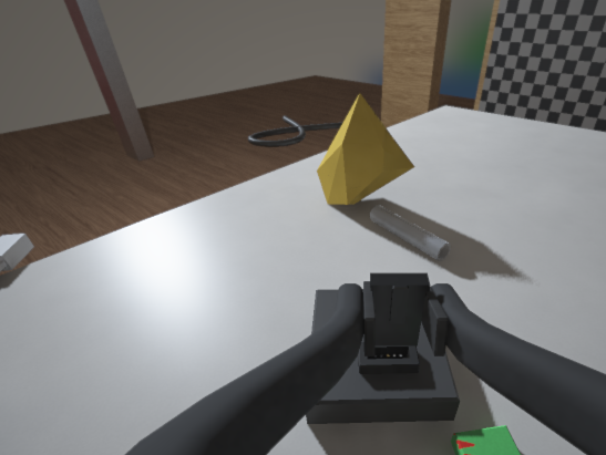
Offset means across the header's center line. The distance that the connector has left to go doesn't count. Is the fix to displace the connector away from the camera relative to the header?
Yes

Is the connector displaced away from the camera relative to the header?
No

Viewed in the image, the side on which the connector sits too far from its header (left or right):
Right

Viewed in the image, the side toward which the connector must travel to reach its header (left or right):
Left

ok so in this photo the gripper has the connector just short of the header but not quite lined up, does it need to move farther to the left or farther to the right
farther to the left
